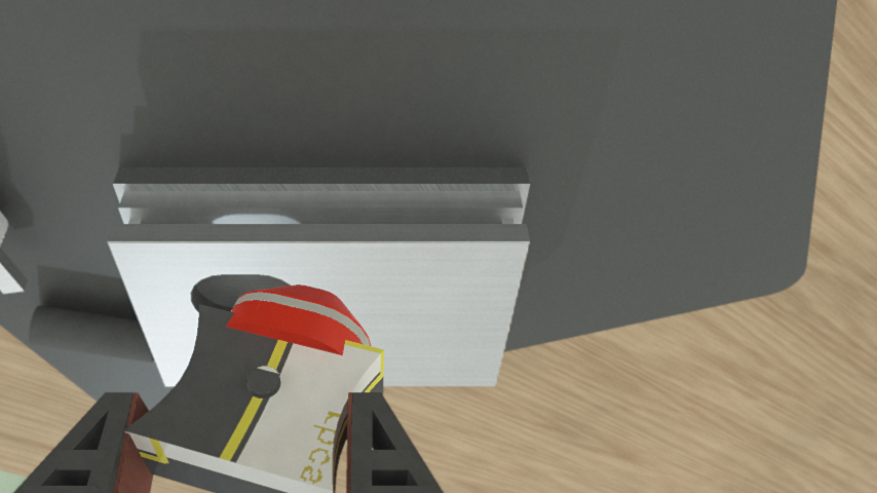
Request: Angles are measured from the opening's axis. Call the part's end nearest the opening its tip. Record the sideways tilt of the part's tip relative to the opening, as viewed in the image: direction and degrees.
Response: Right, 17°

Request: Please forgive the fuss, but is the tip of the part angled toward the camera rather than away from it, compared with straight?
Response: Yes

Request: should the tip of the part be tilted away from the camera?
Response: yes

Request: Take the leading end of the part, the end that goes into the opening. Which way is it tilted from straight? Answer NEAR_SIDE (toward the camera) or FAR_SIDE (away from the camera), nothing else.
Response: NEAR_SIDE

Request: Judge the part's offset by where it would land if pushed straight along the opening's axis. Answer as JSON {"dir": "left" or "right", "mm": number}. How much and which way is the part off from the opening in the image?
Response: {"dir": "right", "mm": 15.3}

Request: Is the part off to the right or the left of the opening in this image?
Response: The right

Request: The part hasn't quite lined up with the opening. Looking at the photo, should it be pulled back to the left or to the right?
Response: It should be pulled back to the left.

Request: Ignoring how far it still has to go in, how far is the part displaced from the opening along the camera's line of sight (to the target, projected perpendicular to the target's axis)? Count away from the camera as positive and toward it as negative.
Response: -39.8 mm

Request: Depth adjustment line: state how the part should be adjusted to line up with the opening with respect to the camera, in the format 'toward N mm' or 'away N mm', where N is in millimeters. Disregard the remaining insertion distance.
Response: away 39.8 mm

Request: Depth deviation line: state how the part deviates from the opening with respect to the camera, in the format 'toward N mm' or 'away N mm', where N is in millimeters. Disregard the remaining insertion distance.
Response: toward 39.8 mm
